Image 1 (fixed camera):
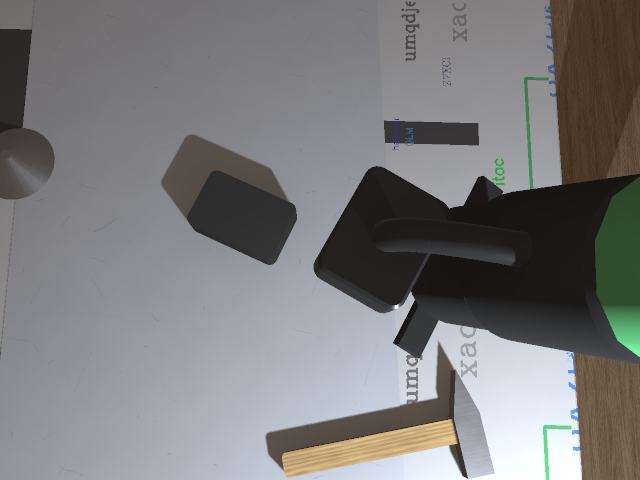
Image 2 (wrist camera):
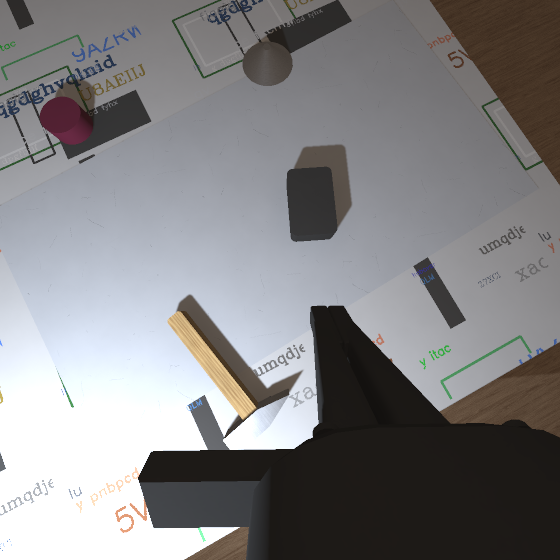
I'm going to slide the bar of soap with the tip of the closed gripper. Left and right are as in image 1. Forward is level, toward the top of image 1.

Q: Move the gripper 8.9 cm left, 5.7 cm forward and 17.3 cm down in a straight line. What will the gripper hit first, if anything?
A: The bar of soap
